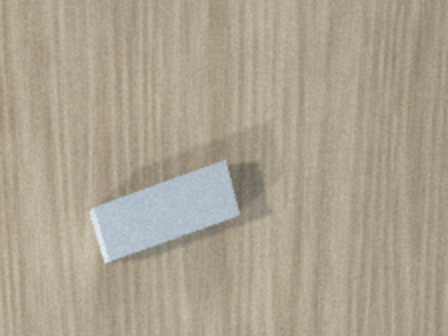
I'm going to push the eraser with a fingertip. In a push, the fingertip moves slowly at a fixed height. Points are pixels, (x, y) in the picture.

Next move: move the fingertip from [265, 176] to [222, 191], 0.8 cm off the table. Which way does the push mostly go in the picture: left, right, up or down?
left

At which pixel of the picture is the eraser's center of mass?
[163, 213]

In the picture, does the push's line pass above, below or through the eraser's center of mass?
Through it

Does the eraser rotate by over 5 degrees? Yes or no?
No
